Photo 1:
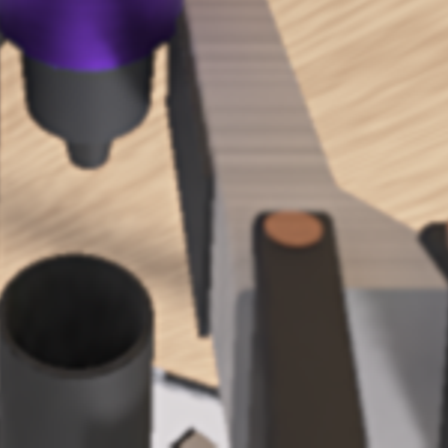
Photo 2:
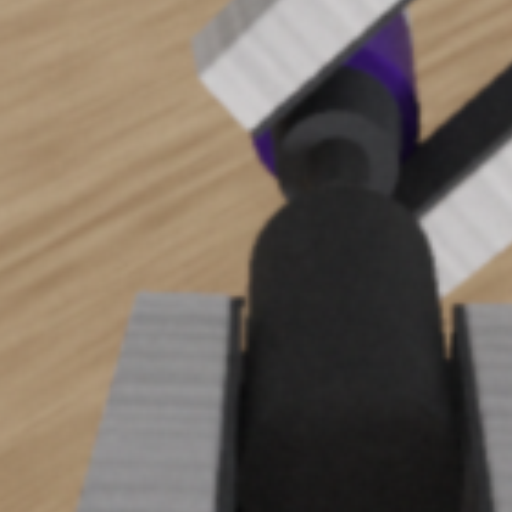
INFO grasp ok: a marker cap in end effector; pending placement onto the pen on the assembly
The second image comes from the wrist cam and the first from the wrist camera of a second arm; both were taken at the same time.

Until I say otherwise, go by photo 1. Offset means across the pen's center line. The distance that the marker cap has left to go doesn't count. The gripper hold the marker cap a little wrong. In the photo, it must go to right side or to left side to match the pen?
Right side
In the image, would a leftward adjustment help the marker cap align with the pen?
No
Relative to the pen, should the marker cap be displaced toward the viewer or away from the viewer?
Away from the viewer
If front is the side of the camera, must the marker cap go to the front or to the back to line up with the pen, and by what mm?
To the back, 1.9 mm.
